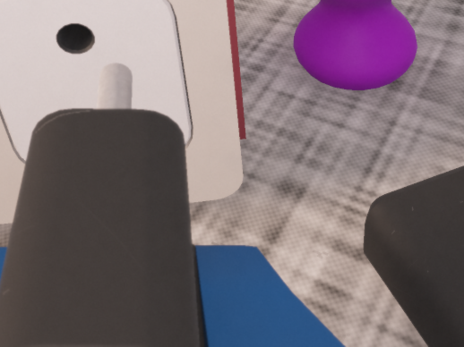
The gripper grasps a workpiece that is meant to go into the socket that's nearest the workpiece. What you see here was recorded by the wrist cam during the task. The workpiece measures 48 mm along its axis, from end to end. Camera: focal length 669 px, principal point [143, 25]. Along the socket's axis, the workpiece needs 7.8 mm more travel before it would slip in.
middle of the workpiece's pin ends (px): [117, 127]
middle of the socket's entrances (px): [88, 88]
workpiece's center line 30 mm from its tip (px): [106, 319]
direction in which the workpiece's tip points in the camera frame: [0.00, -0.54, 0.84]
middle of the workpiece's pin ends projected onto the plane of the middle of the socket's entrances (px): [117, 90]
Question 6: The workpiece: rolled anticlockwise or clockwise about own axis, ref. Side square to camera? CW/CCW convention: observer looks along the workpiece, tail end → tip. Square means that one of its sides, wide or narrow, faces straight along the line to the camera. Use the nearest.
anticlockwise
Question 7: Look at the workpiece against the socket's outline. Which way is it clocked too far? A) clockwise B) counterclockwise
A
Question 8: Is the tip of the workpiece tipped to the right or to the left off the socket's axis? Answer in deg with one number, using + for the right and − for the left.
1
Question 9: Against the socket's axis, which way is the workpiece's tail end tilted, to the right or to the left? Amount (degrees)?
left, 1°
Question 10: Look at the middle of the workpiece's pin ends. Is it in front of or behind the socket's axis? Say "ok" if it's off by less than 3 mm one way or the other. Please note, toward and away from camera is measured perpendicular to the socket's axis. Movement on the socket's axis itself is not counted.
ok
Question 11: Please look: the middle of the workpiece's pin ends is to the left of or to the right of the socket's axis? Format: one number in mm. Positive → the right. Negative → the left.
4.4
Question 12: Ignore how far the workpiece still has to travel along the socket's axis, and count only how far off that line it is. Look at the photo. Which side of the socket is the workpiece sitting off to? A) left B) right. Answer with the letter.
B
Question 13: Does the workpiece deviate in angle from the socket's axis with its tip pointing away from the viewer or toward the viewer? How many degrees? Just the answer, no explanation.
away, 3°
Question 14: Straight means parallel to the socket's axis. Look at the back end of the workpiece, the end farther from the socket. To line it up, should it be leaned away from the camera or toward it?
Away
